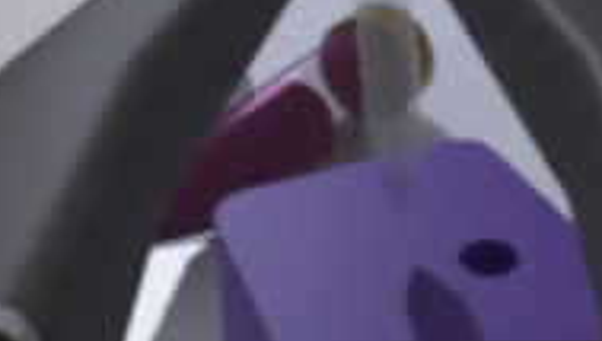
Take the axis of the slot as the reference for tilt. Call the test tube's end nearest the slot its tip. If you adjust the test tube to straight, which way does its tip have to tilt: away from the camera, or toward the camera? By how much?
Away from the camera, 17 degrees
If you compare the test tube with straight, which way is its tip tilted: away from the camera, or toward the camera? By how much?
Toward the camera, 17 degrees
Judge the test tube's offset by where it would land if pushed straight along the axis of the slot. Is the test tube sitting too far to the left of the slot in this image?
Yes
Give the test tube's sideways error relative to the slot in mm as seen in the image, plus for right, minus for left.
-12.5 mm
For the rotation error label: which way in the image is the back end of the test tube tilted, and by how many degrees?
Left, 5°
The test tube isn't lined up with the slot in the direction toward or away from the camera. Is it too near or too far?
Too far
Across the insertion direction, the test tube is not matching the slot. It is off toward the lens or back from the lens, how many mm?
Back from the lens, 4.4 mm.
